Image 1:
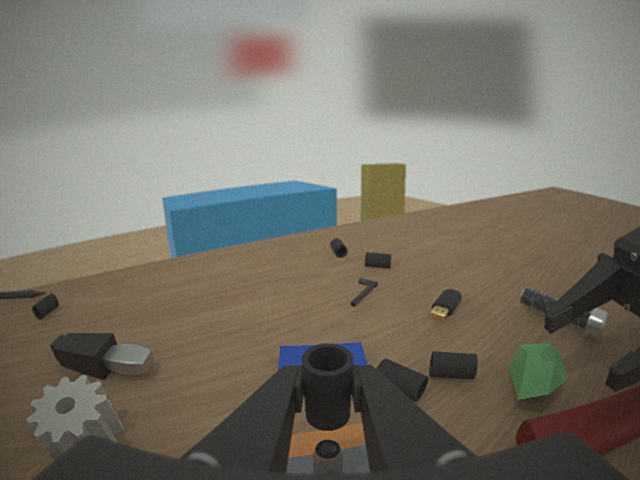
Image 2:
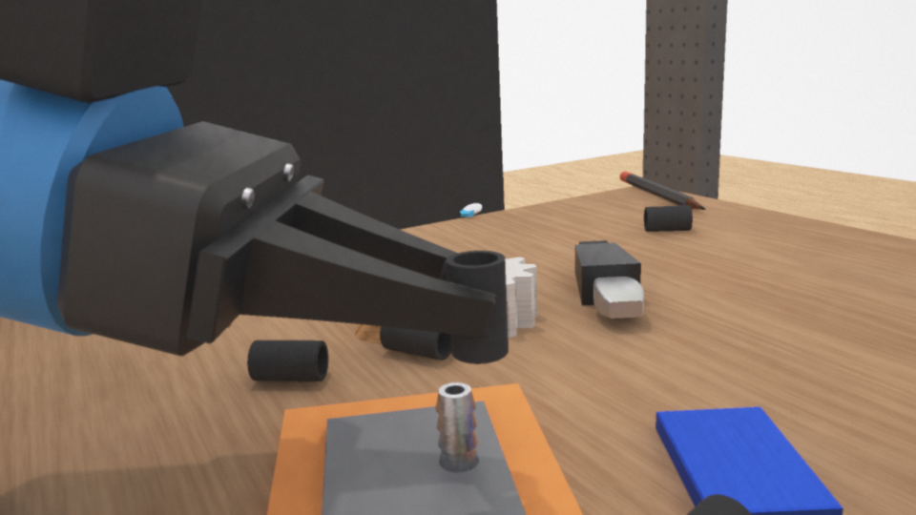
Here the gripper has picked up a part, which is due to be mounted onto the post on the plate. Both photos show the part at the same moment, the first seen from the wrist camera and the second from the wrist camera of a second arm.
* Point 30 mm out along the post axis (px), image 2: [448, 288]
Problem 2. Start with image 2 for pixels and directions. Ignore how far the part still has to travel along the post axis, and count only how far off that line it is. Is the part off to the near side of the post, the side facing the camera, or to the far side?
near
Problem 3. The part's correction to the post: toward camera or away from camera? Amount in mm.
Away from camera, 1 mm.
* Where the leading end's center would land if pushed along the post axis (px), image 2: [481, 389]
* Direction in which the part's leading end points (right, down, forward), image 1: [0.02, 0.95, 0.31]
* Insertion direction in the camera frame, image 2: [0.05, 0.96, 0.29]
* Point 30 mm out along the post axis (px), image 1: [327, 394]
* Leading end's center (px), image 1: [327, 414]
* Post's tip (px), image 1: [327, 448]
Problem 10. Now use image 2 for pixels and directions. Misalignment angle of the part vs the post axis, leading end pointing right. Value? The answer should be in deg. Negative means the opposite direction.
0
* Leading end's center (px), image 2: [480, 352]
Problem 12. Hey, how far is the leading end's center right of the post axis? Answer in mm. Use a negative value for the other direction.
+8
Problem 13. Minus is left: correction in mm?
-8 mm
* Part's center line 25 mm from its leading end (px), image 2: [475, 265]
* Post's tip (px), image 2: [454, 390]
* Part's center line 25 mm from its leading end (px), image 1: [327, 363]
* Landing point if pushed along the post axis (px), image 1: [327, 433]
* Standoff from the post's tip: 11 mm
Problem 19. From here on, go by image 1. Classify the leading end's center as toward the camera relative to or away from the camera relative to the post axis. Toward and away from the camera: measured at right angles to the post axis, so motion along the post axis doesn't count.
Away
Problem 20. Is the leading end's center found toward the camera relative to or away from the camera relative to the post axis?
Away
